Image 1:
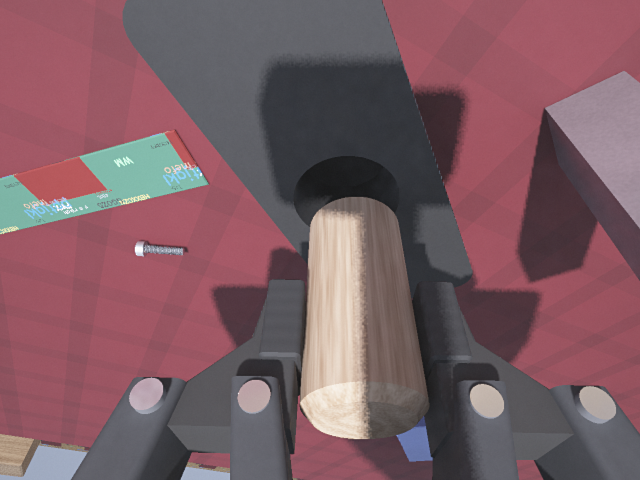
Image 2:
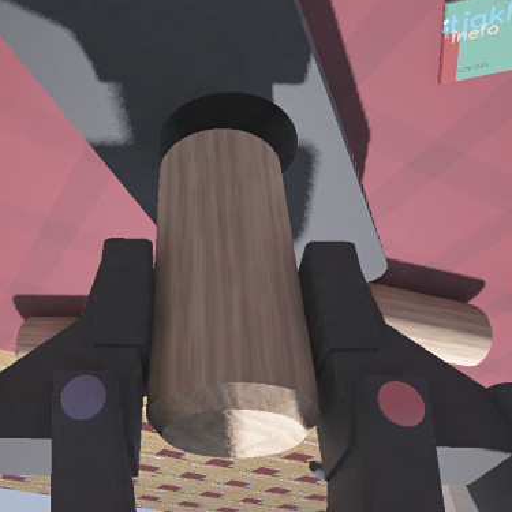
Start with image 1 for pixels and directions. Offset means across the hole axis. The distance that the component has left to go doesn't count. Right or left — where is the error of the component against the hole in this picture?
Right
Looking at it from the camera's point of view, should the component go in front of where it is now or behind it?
front
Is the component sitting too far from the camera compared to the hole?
Yes
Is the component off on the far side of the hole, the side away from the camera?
Yes
